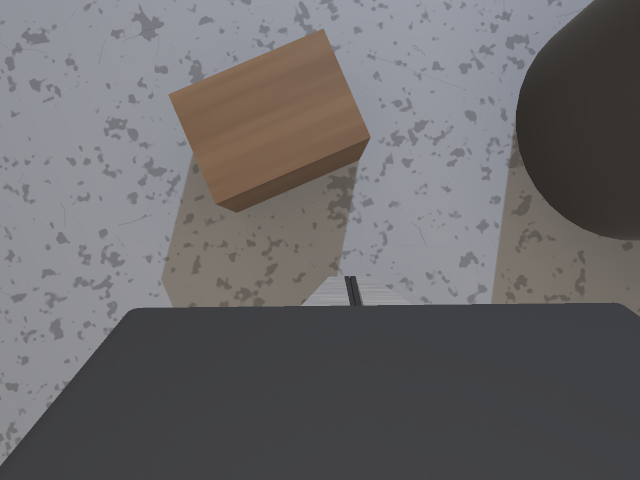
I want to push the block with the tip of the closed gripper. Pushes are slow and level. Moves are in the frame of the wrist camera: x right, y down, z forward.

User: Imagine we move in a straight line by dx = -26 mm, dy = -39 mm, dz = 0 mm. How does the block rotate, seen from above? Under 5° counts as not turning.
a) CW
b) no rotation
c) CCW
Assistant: a

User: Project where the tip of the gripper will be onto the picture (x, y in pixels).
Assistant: (265, 171)

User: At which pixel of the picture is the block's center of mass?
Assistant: (275, 131)

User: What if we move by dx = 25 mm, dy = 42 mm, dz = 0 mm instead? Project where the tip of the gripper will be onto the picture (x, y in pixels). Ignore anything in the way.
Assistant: (431, 436)

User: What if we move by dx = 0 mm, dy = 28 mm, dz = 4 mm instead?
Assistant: (348, 388)

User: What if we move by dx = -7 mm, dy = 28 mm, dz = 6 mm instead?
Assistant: (327, 383)
